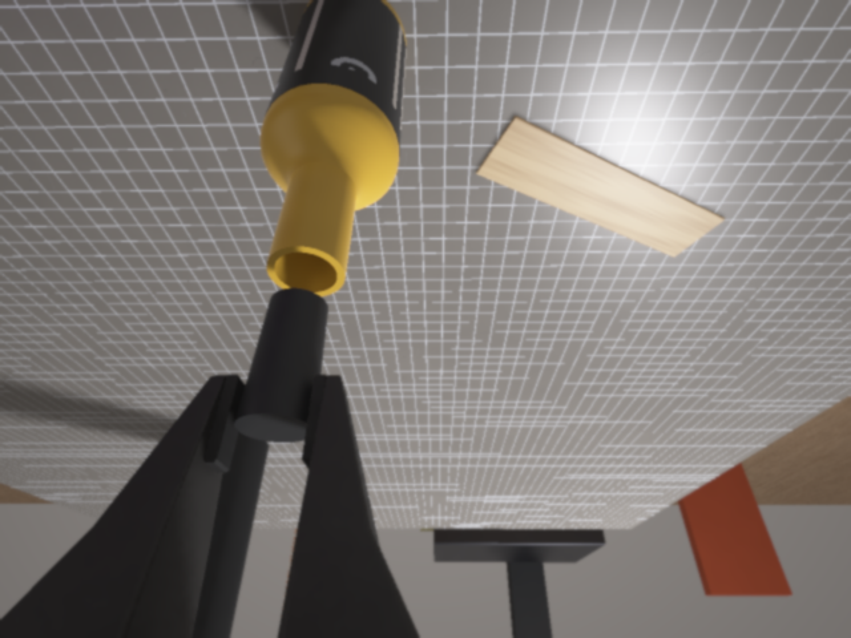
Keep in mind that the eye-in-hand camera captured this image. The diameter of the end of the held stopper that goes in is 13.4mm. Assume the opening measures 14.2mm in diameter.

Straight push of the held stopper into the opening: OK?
Yes. It's lined up and straight, so slide it straight in.
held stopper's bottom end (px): [299, 305]
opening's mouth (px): [306, 273]
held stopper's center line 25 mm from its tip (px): [278, 413]
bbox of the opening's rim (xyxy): [274, 252, 337, 292]
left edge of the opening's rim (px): [274, 266]
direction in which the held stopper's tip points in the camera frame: [0.00, -0.81, 0.58]
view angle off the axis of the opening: 51°
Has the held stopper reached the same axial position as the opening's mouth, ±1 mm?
no
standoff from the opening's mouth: 9.3 mm
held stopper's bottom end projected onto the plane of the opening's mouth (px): [306, 273]
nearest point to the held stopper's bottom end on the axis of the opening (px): [299, 305]
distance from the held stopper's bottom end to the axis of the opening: 0.0 mm
